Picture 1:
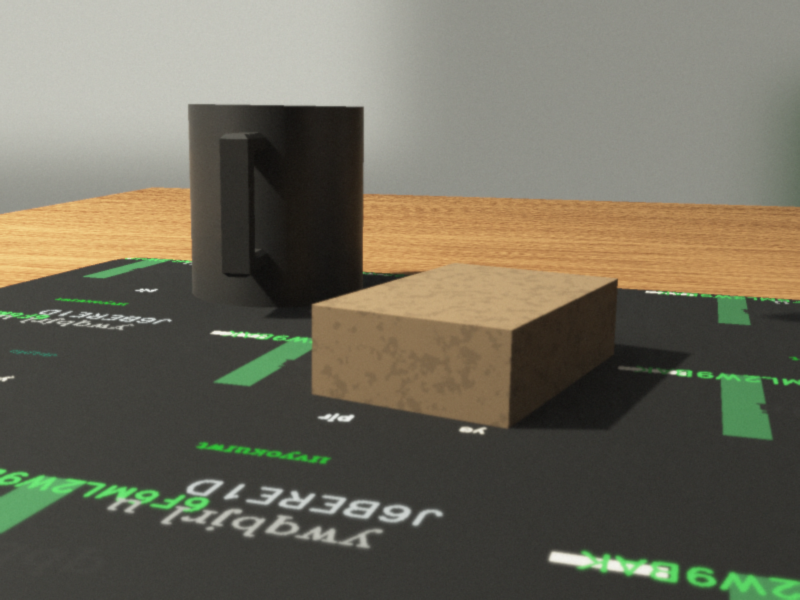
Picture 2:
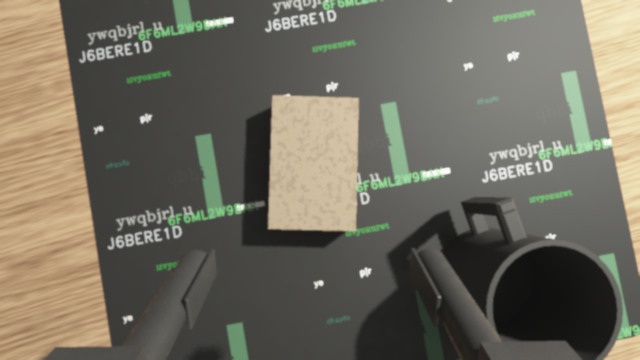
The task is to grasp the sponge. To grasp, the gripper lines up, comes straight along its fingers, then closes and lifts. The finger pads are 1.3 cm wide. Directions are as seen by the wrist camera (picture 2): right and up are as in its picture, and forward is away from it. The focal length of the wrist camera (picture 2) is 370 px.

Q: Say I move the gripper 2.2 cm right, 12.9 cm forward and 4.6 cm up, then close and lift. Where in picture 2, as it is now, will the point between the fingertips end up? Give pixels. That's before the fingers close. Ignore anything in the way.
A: (343, 168)

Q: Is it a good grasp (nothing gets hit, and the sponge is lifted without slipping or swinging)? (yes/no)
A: no

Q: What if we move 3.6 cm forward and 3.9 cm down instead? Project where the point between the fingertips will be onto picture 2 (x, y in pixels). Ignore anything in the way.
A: (314, 318)

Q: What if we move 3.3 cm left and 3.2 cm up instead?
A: (240, 189)
